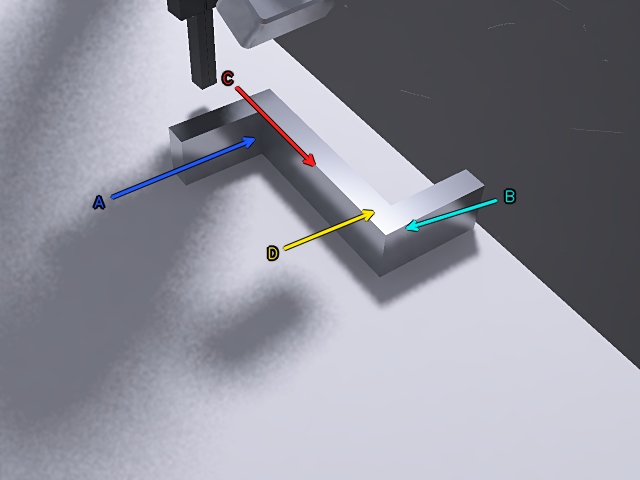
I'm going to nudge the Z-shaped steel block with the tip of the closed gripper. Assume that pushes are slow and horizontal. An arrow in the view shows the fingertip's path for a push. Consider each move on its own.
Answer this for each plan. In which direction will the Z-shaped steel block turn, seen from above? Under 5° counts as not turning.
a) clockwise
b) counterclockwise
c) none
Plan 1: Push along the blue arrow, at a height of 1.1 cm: a
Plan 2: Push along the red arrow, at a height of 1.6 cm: c
